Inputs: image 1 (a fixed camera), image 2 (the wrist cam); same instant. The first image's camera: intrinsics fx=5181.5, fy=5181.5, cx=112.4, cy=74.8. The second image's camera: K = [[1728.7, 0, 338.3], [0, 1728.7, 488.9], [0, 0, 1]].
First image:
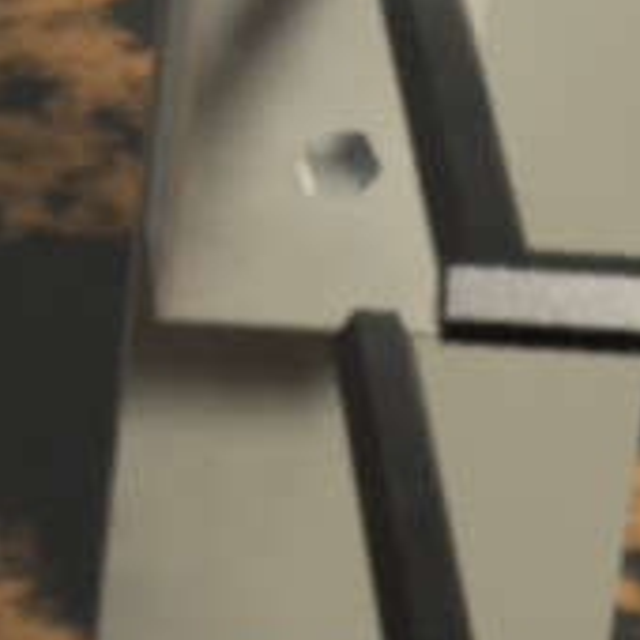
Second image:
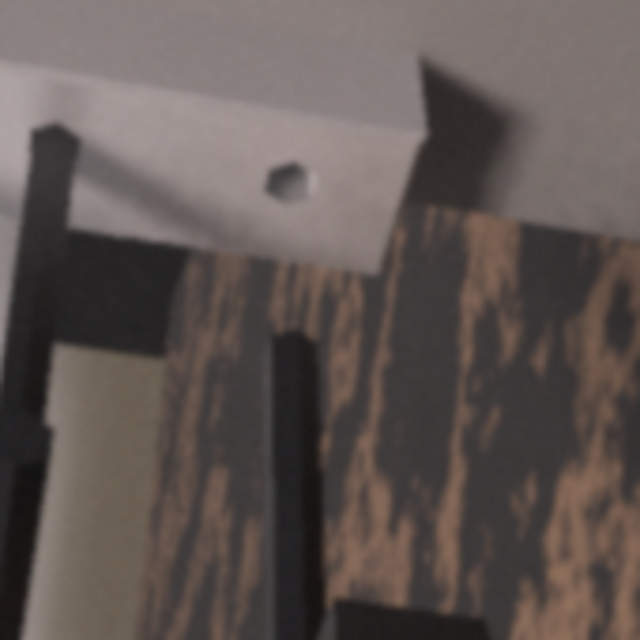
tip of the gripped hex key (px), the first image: (371, 340)
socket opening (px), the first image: (339, 165)
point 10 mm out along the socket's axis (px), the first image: (350, 227)
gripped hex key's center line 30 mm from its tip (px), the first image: (413, 562)
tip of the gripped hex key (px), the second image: (291, 346)
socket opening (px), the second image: (289, 184)
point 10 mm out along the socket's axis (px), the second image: (291, 238)
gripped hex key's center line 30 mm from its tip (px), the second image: (295, 564)
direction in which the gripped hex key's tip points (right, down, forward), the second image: [-0.03, -0.73, 0.68]
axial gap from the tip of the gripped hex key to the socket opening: 27.7 mm
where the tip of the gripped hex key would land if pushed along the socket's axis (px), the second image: (287, 183)
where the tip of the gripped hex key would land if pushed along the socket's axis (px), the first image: (339, 162)
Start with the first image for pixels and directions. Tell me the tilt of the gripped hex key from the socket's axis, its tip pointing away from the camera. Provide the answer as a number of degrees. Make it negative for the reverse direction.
0.2
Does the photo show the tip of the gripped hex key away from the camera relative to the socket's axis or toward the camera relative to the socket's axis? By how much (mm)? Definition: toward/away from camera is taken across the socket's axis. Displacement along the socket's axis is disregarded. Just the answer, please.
toward, 0.2 mm
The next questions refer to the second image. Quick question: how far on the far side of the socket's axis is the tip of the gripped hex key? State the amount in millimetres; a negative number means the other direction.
0.0
